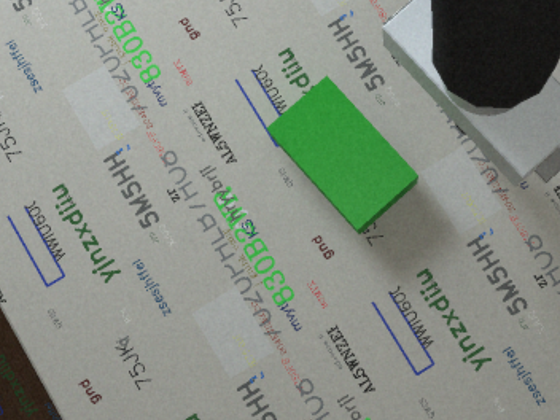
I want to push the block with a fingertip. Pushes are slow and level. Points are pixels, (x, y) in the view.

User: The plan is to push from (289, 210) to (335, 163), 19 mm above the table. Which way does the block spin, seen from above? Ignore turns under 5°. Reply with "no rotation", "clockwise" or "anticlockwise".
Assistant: no rotation
